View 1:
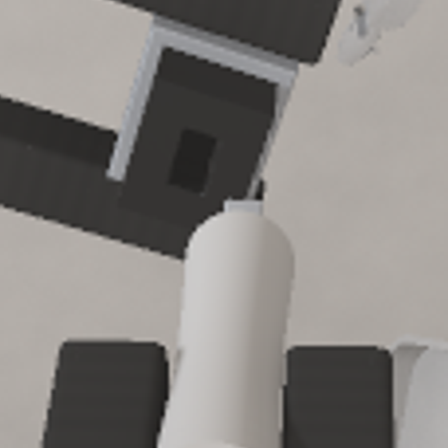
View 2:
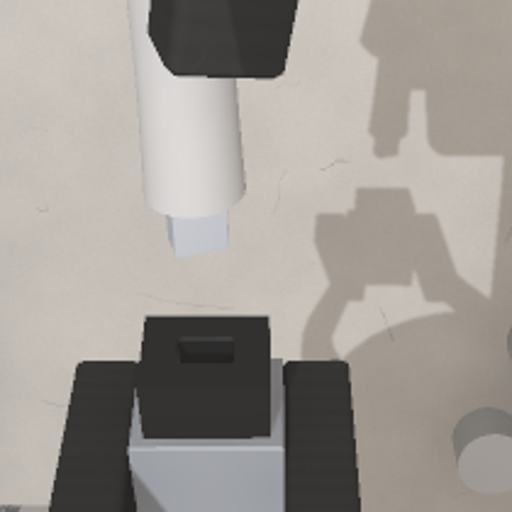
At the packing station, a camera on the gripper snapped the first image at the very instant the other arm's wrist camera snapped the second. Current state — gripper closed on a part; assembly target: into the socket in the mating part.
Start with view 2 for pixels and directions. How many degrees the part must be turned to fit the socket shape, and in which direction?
17.7° clockwise
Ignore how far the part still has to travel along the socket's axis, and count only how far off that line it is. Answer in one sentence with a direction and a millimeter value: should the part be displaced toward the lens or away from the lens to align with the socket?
It should be displaced 5.4 mm toward the lens.
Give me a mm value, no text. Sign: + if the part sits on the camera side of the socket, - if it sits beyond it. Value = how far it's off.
-5.4
